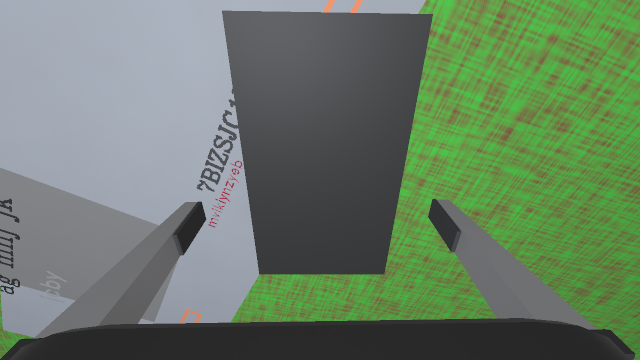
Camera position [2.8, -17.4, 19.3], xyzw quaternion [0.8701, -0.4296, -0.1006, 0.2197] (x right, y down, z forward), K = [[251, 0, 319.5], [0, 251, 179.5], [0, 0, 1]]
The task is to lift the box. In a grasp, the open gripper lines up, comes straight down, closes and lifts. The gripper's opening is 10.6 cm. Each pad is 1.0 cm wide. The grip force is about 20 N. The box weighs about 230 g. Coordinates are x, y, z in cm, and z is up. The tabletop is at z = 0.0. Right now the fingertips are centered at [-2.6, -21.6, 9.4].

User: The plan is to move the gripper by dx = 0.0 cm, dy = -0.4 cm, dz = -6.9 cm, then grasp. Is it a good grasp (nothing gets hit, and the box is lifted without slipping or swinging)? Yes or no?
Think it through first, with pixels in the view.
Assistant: Open fingertips: [247, 157] and [395, 155]
Their height above the table: 2.6 cm
Way in: clear.
The fingers overlap it by 3.5 cm from their tips.
Width at the pads: 9.2 cm
Once gripped, the pads press on it head-on.
Weight: about 230 g
Center of mass: [323, 157], 0.2 cm horizontally from the middle of where it's gripped
The pads can hold that.
Answer: Yes
